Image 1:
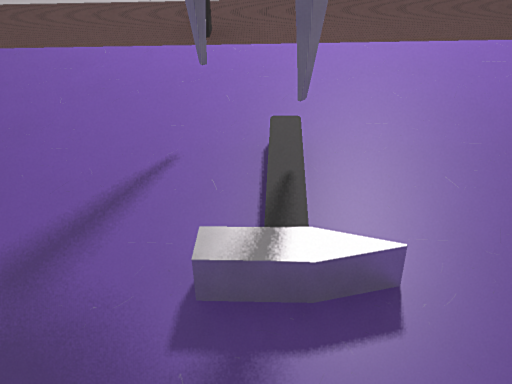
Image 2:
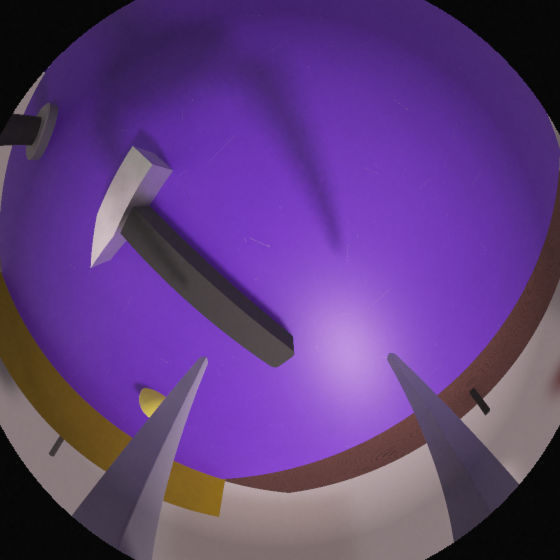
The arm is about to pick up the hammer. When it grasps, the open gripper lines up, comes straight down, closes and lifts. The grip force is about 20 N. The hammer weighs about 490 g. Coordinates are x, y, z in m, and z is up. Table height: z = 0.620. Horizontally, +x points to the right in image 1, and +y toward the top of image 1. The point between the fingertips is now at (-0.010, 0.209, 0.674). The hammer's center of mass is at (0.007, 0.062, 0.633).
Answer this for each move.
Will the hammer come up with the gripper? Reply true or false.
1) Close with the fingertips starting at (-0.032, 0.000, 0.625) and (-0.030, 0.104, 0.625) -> true
